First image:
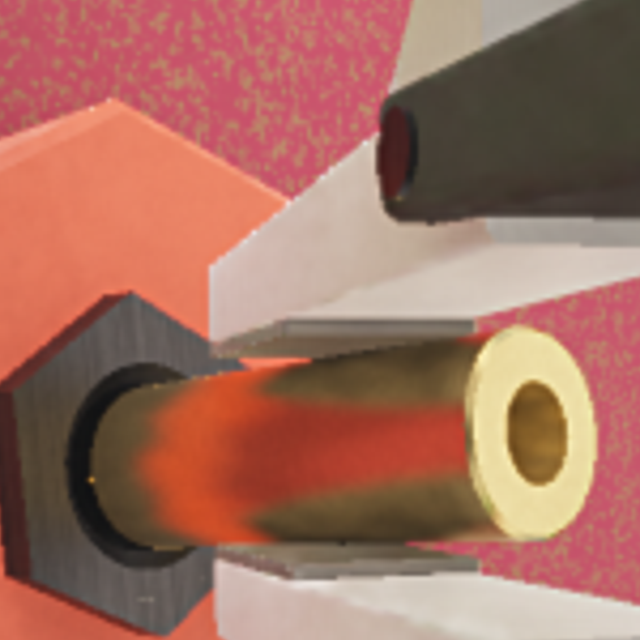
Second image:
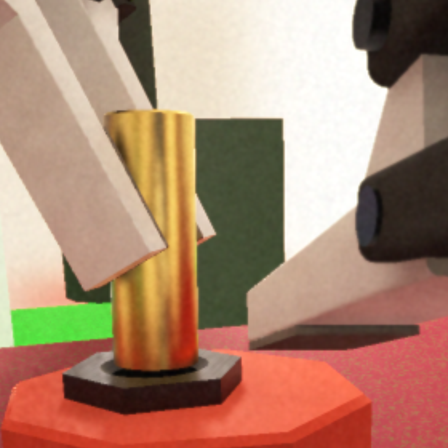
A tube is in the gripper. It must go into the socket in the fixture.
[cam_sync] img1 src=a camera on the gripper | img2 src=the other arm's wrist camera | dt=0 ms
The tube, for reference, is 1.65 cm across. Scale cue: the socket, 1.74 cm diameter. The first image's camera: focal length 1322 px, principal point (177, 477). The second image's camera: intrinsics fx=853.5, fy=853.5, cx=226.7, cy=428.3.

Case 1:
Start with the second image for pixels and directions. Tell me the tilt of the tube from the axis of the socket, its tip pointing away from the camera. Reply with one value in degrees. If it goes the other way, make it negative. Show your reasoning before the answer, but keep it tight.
If it were straight, the tube would be seen about 77° from end-on
It's seen about 79° from end-on
Its back end leans 79 - 77 = 2° farther from the camera, so its tip points closer to the camera
=> -2
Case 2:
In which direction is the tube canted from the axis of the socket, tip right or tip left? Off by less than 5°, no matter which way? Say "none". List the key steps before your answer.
Tip at (156, 361)
30 mm back along its center line: (151, 202)
If it were straight, that would be at (147, 203)
The difference has a component of 3.8 px right
At about 5.42 px/mm, that's 3.8 / 5.42 = 0.7 mm
Its back end leans asin(0.7 / 30) = 1° that way, so its tip points left
=> none
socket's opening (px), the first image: (150, 466)
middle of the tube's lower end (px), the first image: (156, 466)
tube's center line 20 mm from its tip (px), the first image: (296, 454)
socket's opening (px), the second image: (154, 364)
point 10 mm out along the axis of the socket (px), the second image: (151, 313)
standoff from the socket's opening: 0.5 mm
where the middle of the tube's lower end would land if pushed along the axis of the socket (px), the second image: (156, 364)
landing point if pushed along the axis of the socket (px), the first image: (153, 466)
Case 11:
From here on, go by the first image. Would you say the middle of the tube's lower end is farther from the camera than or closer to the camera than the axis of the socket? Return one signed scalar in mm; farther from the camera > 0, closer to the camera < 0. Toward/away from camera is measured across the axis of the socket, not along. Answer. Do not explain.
0.4
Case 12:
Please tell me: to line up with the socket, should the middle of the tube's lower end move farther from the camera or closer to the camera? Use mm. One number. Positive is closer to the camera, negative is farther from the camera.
0.4
